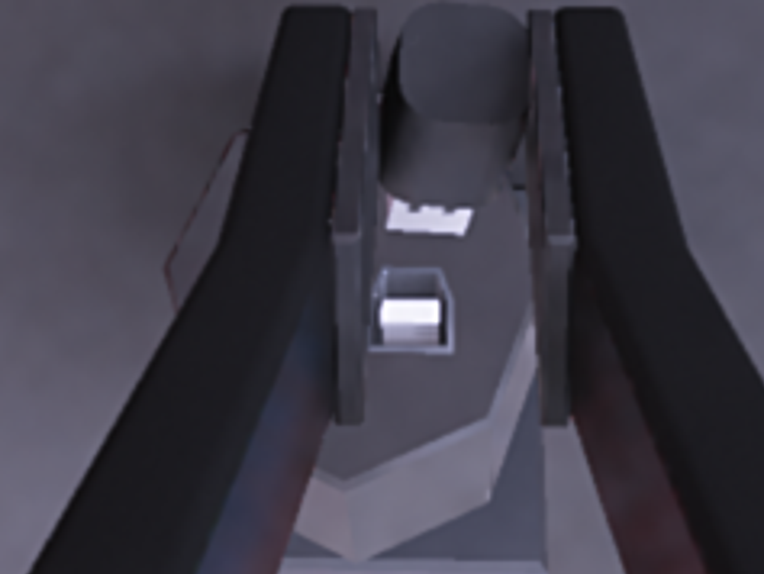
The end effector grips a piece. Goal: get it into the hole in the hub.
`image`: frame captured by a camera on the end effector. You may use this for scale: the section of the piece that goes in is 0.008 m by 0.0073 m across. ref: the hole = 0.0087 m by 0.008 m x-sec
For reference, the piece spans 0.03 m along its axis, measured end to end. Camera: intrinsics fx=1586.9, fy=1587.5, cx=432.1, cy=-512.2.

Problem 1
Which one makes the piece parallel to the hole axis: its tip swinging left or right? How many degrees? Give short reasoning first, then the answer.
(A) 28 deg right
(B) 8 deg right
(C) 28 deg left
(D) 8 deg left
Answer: Tip at (425, 195)
30 mm back along its center line: (466, 63)
If it were straight, that would be at (421, 63)
The difference has a component of 44.6 px right
At about 10.94 px/mm, that's 44.6 / 10.94 = 4.1 mm
Its rear end leans asin(4.1 / 30) = 8° that way, so its tip points left
So: B
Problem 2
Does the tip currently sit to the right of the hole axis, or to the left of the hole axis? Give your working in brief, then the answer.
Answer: Tip at (425, 195), hole at (410, 308)
Gap along the axis ≈ 26.7 mm
Pushed straight in, it lands at (427, 288)
Its miss has a component of 18.5 px right
Scale that way ≈ 8.64 px/mm
Offset = 18.5 / 8.64 = 2.1 mm
So: Right
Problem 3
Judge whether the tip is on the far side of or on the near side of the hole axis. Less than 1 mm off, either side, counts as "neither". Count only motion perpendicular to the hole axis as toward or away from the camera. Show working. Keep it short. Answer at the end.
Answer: Tip at (425, 195), hole at (410, 308)
Gap along the axis ≈ 26.7 mm
Pushed straight in, it lands at (427, 288)
Its miss has a component of 19.6 px to the far side
Scale that way ≈ 9.19 px/mm
Offset = 19.6 / 9.19 = 2.1 mm
So: Far side
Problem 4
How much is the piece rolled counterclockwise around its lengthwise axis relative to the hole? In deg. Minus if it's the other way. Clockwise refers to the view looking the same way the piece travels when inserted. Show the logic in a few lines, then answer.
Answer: Across its tip, its midline runs from (387, 193) to (463, 198)
Matched to the hole, that would run from (387, 193) to (463, 198)
So it's rolled about 0°
So: 0
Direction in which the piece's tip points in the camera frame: [-0.13, 0.71, 0.69]
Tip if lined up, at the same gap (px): (405, 217)
